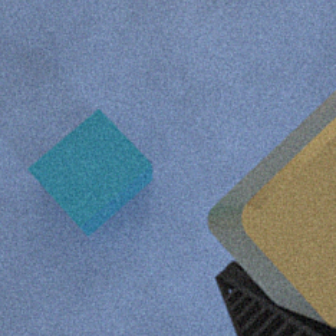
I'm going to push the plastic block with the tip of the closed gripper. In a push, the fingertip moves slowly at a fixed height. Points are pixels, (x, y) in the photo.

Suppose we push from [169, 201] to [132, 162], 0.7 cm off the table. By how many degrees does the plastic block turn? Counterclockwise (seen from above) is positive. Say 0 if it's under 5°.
21
